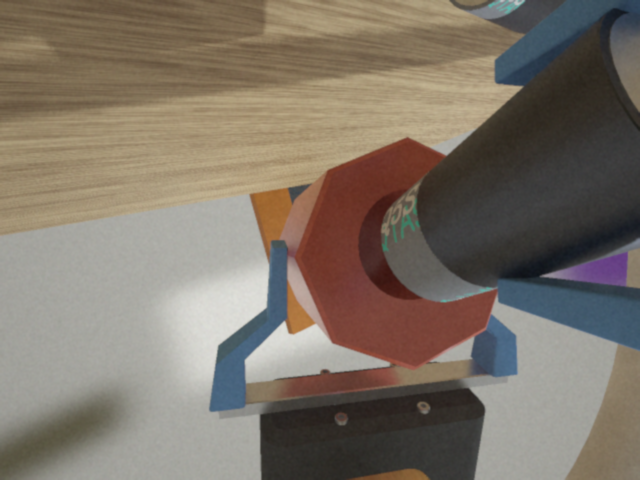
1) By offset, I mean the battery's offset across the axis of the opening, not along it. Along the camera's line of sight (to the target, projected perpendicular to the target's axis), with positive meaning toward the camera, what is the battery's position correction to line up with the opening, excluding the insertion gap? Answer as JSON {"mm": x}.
{"mm": 3}
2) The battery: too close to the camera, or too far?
Too far
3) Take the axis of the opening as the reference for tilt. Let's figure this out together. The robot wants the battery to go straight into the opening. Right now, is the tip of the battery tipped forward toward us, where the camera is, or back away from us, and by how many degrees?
Forward toward us, 6 degrees.
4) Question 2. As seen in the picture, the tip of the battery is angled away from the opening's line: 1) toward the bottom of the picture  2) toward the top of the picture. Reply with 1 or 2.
1
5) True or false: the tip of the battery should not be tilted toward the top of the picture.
False
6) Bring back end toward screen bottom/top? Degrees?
Toward screen bottom, 19°
